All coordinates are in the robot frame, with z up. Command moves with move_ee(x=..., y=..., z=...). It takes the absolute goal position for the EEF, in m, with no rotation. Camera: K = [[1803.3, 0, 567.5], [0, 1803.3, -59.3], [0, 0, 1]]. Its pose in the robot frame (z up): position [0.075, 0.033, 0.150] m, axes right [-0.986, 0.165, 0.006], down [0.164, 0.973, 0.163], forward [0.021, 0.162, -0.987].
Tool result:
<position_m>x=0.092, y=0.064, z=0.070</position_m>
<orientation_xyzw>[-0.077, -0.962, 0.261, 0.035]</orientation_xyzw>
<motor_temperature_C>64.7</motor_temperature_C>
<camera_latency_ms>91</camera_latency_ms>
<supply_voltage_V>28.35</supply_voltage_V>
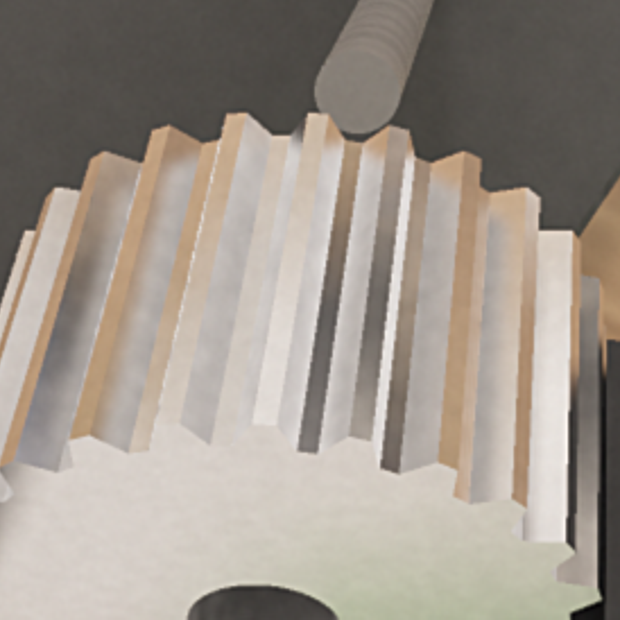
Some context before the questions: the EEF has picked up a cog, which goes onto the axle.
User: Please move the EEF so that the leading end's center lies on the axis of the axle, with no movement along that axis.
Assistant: move_ee(x=0.091, y=0.059, z=0.070)

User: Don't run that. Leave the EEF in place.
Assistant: move_ee(x=0.092, y=0.064, z=0.070)
